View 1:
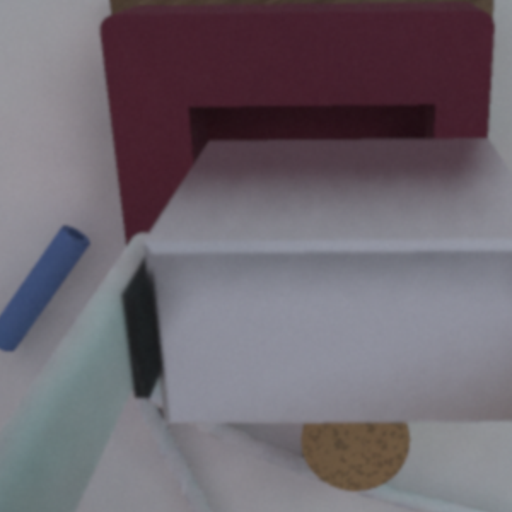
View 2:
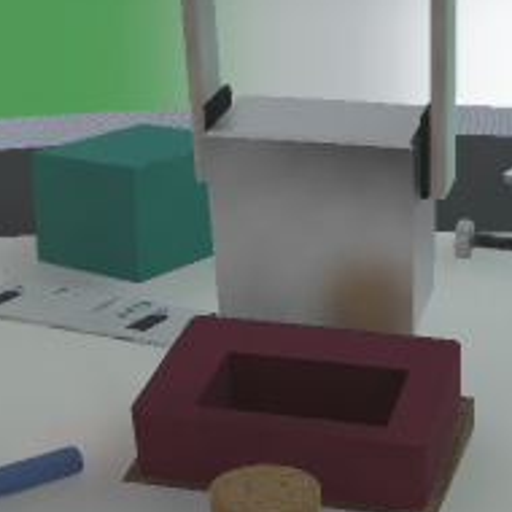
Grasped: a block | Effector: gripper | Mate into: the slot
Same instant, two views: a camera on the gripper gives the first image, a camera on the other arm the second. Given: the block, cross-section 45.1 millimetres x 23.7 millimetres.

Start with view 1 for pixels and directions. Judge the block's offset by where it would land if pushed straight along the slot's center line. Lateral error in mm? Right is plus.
6.9 mm

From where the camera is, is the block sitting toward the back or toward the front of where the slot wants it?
front
